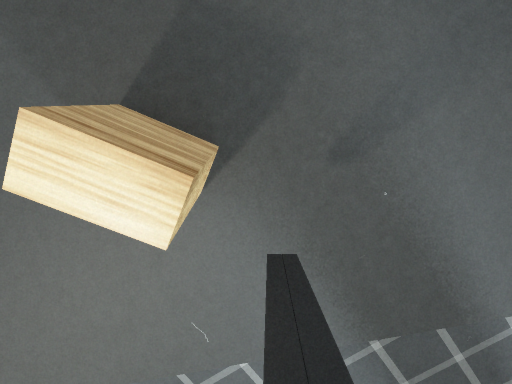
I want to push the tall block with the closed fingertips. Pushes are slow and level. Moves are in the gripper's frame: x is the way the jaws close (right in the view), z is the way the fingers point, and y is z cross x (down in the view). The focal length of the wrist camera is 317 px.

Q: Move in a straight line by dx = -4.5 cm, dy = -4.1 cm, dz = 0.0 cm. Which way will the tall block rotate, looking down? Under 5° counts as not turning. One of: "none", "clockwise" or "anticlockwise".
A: anticlockwise

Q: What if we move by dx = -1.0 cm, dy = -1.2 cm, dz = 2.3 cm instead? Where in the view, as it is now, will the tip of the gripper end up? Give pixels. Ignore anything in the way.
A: (257, 211)

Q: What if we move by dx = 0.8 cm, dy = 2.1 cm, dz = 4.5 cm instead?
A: (289, 254)

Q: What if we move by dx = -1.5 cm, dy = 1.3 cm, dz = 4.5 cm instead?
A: (246, 242)

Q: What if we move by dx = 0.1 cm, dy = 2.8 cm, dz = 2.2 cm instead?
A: (279, 290)

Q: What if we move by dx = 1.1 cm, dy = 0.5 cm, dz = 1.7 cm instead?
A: (302, 252)

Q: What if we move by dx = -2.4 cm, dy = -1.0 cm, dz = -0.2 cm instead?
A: (219, 239)

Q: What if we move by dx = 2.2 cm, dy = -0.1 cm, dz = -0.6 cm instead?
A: (340, 266)

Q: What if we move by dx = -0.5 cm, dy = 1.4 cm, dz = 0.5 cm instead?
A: (267, 282)
